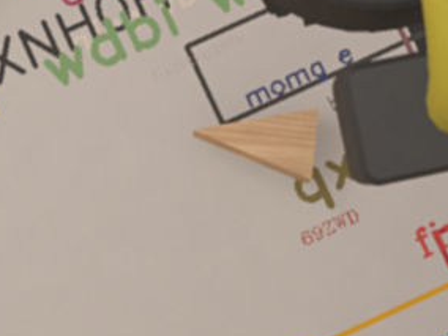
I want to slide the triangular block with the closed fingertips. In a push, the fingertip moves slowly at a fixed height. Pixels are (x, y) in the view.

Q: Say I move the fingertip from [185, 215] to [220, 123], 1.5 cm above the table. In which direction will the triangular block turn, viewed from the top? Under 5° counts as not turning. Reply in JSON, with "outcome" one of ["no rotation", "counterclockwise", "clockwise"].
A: {"outcome": "clockwise"}
